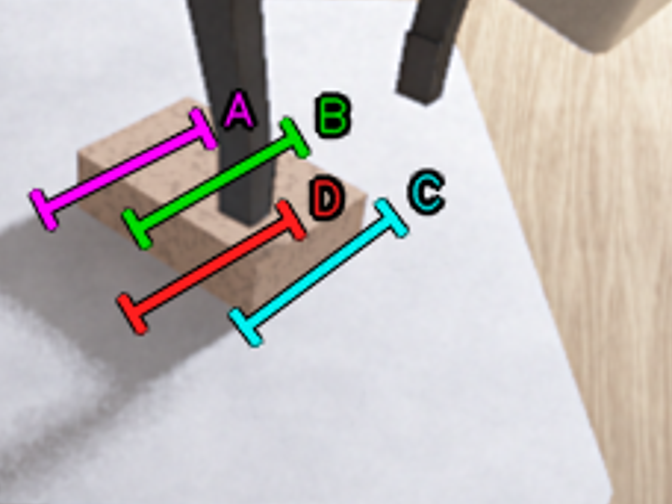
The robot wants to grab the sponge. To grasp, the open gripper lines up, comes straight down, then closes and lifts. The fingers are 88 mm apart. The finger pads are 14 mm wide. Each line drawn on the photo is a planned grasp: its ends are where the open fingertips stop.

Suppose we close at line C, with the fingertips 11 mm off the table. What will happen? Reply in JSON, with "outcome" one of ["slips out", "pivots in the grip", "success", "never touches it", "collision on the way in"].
{"outcome": "slips out"}
